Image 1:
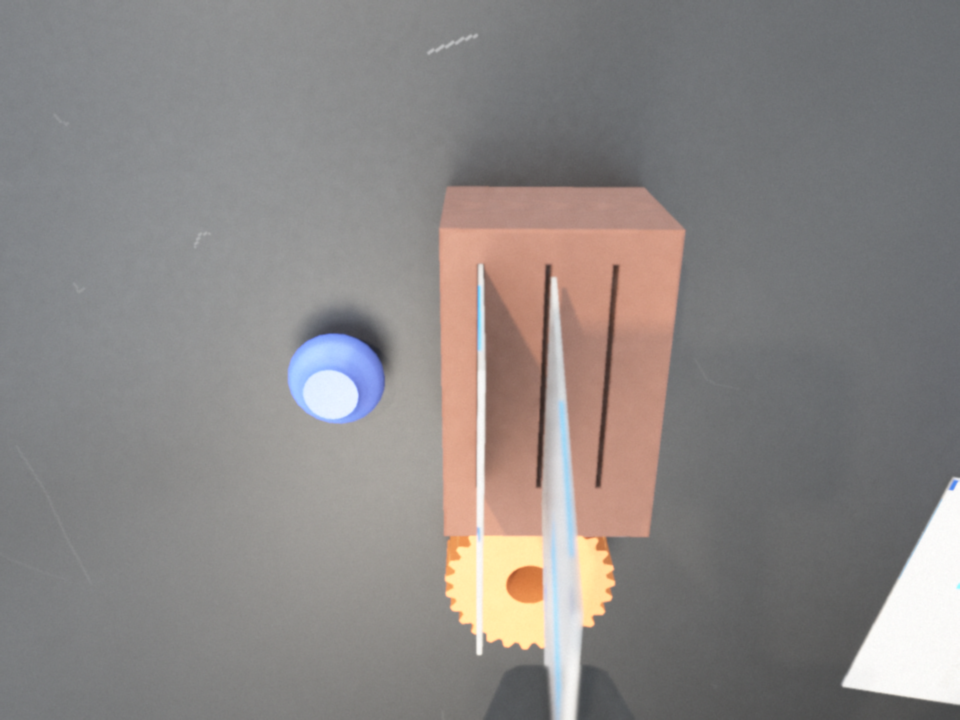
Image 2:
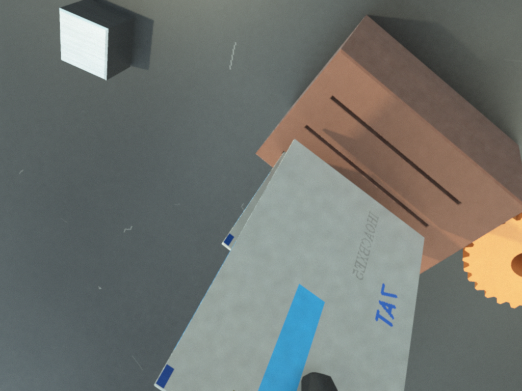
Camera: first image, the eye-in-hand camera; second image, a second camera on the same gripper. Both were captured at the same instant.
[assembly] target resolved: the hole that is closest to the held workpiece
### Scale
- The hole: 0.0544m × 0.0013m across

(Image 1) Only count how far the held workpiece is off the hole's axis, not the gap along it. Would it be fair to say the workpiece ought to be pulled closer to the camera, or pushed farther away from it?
pushed

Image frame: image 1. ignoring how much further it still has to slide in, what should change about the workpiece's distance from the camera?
make it farther

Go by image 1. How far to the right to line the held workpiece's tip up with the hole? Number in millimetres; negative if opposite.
-0.5

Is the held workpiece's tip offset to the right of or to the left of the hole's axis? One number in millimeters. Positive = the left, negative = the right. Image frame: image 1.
-0.5

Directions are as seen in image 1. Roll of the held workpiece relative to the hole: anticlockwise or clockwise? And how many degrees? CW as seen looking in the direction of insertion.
0 degrees

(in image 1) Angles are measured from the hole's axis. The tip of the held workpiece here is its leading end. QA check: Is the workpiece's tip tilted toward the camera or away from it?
The tip is tilted 2° toward the camera.

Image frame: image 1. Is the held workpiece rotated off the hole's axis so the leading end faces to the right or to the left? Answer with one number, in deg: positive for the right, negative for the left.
4
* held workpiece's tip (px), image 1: (548, 399)
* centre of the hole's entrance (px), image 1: (543, 383)
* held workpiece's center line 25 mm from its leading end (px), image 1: (551, 469)
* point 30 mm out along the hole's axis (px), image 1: (556, 455)
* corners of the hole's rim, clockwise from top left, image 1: (545, 269), (551, 269), (541, 484), (536, 484)
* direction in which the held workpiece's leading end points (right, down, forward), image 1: [0.06, -0.46, 0.89]
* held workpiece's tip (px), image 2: (360, 189)
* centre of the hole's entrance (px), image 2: (367, 177)
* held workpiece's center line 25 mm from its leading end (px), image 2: (343, 242)
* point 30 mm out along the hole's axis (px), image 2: (348, 230)
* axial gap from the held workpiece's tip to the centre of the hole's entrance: 9.5 mm
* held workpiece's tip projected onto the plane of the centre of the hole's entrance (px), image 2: (365, 174)
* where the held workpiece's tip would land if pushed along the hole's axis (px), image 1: (544, 379)

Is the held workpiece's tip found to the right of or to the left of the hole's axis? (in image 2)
left

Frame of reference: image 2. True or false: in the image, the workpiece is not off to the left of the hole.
False
